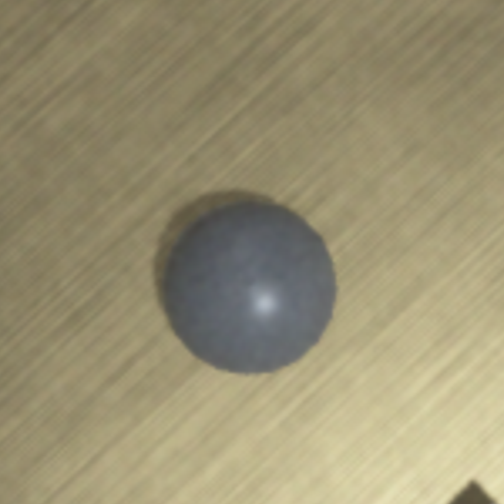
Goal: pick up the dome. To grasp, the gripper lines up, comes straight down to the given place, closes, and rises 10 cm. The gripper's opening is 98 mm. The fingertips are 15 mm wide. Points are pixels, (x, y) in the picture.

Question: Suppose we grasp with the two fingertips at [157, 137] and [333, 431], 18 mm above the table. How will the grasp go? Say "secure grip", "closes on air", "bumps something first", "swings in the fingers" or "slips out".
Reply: slips out
